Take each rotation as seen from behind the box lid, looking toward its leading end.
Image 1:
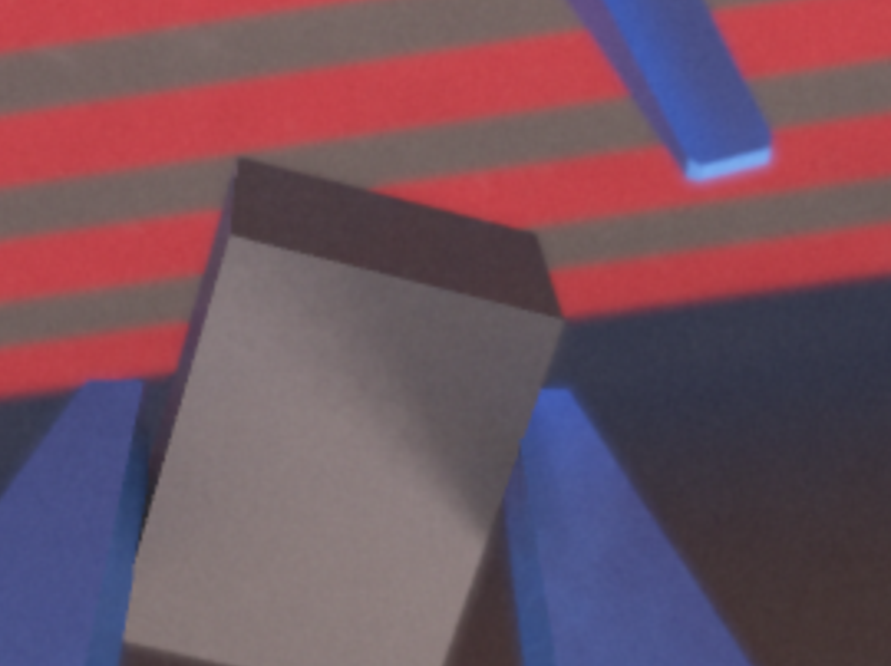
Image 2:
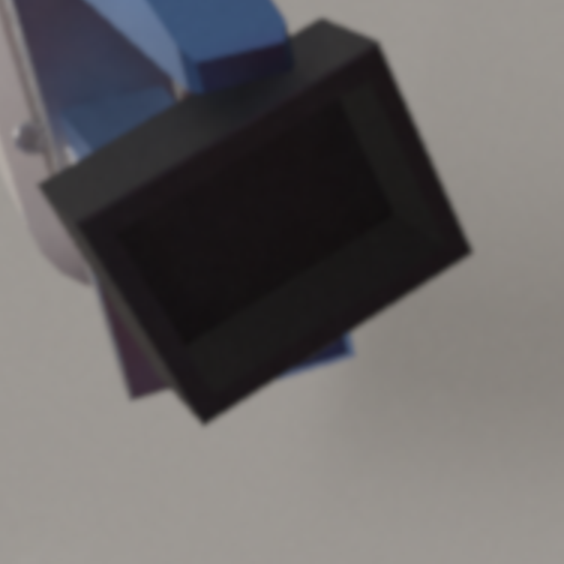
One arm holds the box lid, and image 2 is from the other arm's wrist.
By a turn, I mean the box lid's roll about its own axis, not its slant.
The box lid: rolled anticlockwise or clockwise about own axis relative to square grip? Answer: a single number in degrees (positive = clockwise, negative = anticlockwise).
15
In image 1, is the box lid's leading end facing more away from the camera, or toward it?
Away
